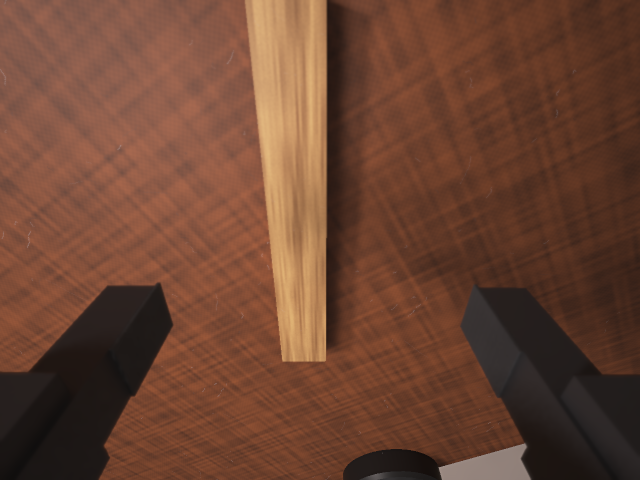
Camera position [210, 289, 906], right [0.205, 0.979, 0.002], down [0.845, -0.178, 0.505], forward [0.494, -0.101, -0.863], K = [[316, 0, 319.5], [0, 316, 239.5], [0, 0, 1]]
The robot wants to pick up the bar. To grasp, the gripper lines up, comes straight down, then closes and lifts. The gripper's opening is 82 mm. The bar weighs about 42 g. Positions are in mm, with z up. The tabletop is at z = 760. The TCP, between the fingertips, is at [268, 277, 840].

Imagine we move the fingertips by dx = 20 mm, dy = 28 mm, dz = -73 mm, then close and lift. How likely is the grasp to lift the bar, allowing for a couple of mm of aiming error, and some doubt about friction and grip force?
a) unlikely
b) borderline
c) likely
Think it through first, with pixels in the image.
Open fingertips: [298, 224] and [464, 225]
Their height above the table: 7 mm
Way in: a finger hits the bar at [296, 244].
Answer: a

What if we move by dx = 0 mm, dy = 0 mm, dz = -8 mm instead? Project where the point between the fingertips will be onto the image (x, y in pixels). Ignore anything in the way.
[317, 286]

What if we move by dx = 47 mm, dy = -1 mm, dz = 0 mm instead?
[342, 406]
